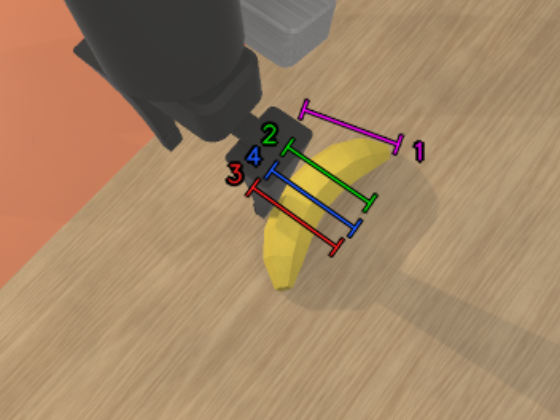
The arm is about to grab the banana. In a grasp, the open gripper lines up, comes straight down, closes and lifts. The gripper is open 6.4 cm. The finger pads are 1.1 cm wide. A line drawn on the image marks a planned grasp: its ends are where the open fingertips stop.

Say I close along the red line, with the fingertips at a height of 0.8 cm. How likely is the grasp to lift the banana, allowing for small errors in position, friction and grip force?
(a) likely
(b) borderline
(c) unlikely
a
